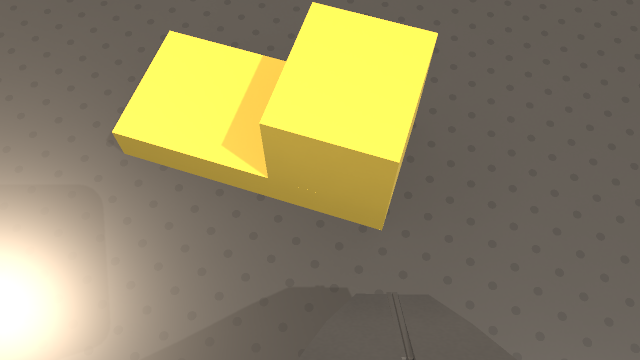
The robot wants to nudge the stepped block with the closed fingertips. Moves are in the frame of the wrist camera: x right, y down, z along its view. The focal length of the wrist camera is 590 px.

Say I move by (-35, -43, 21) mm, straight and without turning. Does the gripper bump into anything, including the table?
Yes

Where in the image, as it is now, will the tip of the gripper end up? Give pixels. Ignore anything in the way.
(239, 113)

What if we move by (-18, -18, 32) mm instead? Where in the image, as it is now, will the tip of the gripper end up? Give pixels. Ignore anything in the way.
(308, 214)

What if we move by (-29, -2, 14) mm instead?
(259, 287)
